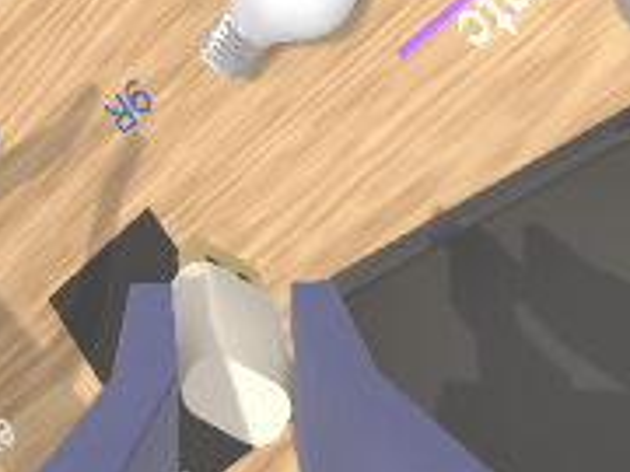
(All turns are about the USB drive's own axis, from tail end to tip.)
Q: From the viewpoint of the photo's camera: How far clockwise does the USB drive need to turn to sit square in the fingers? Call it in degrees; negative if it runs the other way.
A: -29
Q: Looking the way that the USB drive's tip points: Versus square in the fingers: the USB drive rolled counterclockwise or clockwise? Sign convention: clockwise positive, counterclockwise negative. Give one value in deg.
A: 29
